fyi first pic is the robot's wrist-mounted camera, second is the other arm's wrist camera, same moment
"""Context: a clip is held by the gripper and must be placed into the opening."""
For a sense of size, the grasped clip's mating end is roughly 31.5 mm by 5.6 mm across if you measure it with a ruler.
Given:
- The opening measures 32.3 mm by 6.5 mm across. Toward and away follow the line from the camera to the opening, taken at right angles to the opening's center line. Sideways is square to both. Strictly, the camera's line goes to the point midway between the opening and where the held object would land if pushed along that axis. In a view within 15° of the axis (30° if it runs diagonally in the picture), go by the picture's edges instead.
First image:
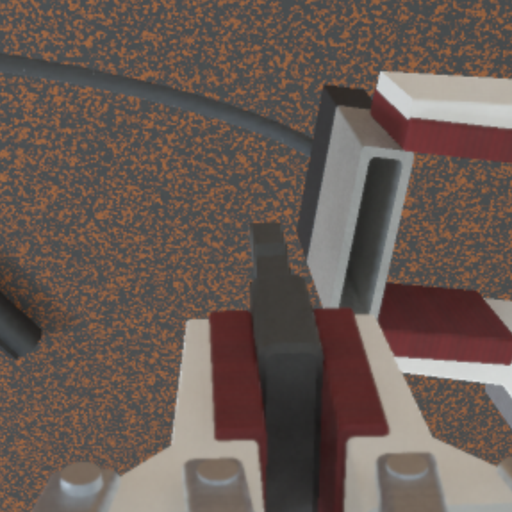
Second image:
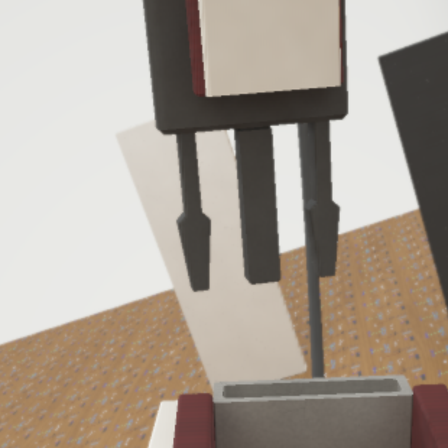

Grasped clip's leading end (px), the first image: (265, 296)
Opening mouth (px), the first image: (369, 239)
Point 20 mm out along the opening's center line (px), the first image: (390, 279)
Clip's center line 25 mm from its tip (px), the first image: (275, 362)
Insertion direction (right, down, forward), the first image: [-0.06, -0.44, 0.89]
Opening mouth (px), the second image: (311, 388)
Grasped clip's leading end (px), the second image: (262, 280)
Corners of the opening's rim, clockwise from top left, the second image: (223, 385), (396, 378), (402, 391), (222, 398)
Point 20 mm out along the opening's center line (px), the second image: (310, 282)
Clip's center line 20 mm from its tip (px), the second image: (256, 177)
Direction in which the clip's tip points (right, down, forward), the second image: [0.07, 0.93, 0.36]
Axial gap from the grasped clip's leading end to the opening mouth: 0.0150 m
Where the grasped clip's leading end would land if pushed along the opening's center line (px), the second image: (264, 352)
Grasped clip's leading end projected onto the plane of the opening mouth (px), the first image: (257, 265)
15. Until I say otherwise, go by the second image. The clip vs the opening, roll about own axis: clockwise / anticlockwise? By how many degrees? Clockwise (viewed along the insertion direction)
9° anticlockwise
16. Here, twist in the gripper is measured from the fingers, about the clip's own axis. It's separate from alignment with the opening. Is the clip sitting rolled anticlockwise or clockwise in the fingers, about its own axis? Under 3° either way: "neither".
neither
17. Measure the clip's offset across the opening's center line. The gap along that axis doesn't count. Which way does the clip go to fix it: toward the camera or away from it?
Toward the camera, 20.2 mm.
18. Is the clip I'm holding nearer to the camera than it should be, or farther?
It's farther than it should be.
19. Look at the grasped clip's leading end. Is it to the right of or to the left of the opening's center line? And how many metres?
0.0088 m left
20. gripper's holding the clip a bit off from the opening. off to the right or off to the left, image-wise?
to the left
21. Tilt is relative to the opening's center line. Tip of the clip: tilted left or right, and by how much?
Right by 2°
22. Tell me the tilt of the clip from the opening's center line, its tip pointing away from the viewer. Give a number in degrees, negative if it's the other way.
-1
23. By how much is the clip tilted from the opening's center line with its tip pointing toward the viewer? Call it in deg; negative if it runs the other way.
1
